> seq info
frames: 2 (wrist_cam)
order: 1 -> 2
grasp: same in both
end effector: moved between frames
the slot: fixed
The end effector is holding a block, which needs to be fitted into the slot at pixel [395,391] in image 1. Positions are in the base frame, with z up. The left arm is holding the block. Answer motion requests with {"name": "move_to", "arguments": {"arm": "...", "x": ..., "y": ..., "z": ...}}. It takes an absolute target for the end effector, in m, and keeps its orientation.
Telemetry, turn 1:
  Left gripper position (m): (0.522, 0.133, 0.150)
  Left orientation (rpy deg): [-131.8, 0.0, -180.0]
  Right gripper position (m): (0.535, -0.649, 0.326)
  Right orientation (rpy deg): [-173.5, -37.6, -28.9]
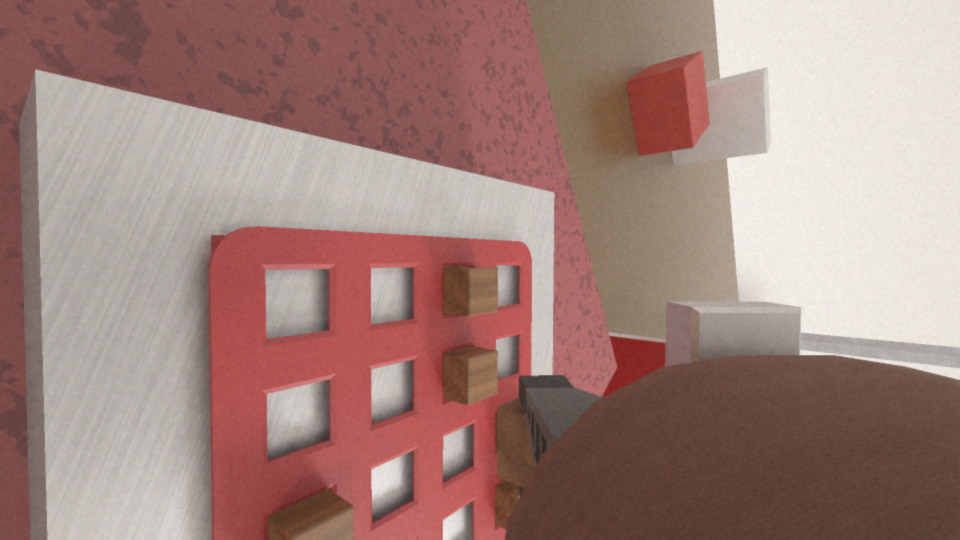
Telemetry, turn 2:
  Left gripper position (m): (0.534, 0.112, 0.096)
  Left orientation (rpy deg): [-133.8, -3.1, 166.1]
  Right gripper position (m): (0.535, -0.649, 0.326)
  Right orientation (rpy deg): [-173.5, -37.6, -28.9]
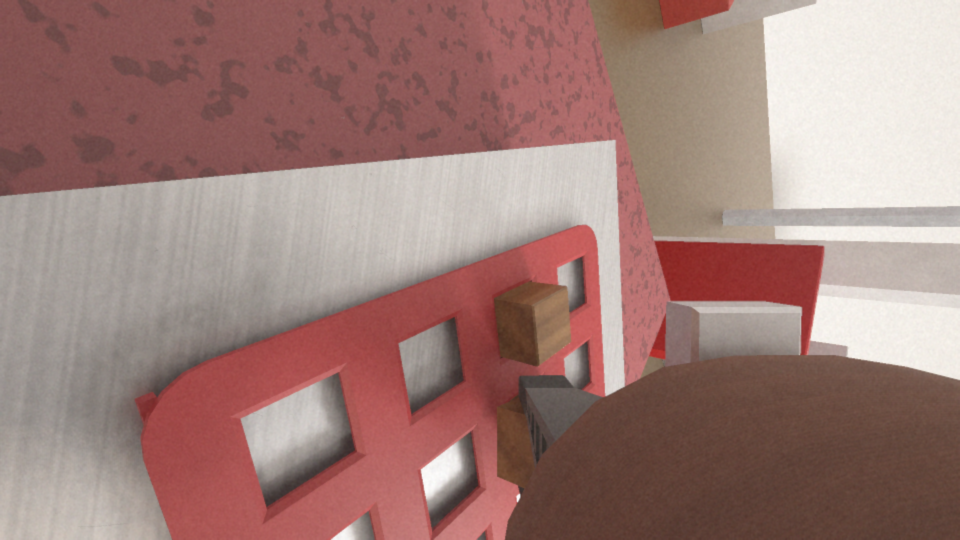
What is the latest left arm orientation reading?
[-133.8, -3.1, 166.1]

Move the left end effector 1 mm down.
{"name": "move_to", "arguments": {"arm": "left", "x": 0.534, "y": 0.112, "z": 0.095}}

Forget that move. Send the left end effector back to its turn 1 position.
{"name": "move_to", "arguments": {"arm": "left", "x": 0.522, "y": 0.133, "z": 0.150}}
